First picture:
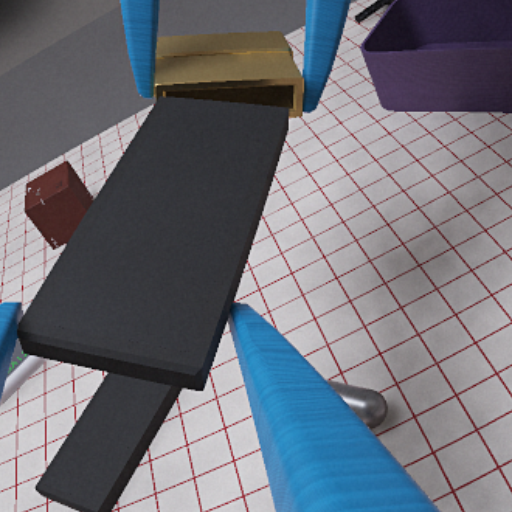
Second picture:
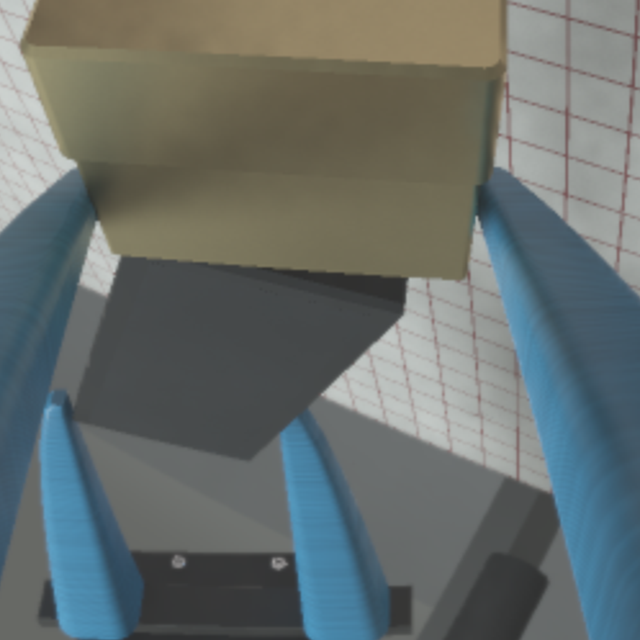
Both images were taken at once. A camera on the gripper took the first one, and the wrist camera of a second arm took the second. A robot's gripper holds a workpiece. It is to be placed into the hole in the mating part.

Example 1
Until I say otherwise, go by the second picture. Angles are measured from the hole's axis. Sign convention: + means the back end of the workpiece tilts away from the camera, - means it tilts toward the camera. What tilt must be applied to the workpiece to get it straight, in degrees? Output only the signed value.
-10
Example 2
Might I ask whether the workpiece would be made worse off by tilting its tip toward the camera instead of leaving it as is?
Yes
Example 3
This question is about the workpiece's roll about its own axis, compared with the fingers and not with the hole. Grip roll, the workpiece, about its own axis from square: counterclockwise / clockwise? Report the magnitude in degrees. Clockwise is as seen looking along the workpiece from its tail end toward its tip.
8° counterclockwise
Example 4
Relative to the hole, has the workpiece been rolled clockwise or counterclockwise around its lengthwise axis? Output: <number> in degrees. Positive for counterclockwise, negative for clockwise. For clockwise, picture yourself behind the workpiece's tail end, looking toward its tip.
1
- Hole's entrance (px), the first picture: [230, 100]
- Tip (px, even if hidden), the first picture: [224, 109]
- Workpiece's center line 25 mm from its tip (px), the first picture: [207, 146]
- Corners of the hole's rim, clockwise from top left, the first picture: [165, 92], [294, 86], [293, 109], [167, 115]
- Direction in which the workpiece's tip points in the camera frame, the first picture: [0.33, -0.68, 0.65]
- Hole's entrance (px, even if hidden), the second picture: [291, 222]
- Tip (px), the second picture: [274, 255]
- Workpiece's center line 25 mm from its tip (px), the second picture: [241, 306]
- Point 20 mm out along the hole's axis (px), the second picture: [298, 284]
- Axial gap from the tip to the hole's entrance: 0.94 cm
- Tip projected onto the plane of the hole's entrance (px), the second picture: [269, 225]
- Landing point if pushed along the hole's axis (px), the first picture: [221, 99]
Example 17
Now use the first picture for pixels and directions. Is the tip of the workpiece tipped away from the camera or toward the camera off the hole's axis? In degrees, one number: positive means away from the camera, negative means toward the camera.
0
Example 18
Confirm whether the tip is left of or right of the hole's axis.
Left
